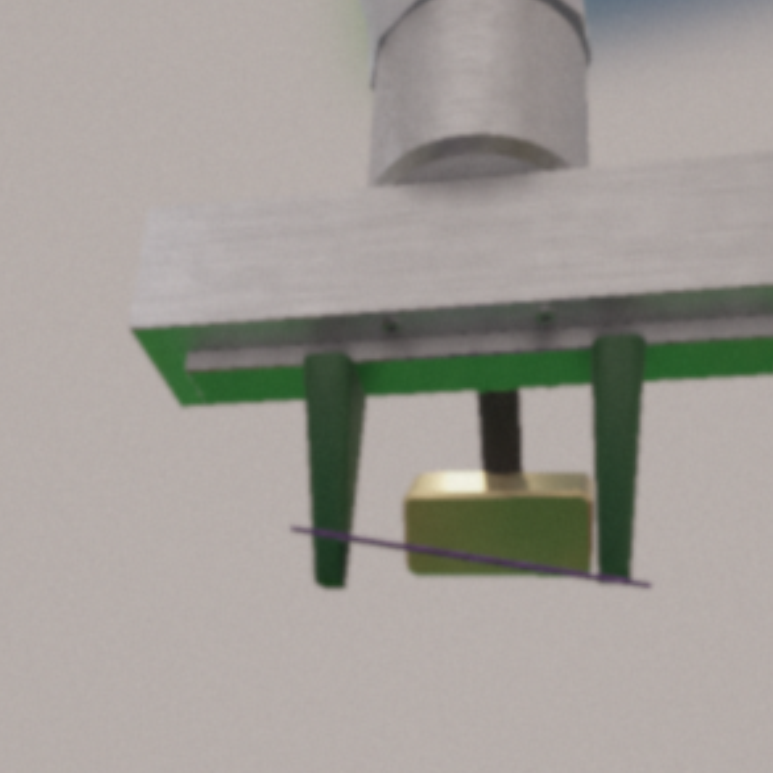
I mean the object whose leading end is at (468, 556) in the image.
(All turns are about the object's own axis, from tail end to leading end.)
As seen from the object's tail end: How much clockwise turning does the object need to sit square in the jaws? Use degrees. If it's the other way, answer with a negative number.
+10

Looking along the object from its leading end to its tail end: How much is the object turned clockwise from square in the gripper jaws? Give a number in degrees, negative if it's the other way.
+10

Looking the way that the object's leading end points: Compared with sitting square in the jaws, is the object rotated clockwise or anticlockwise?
Anticlockwise
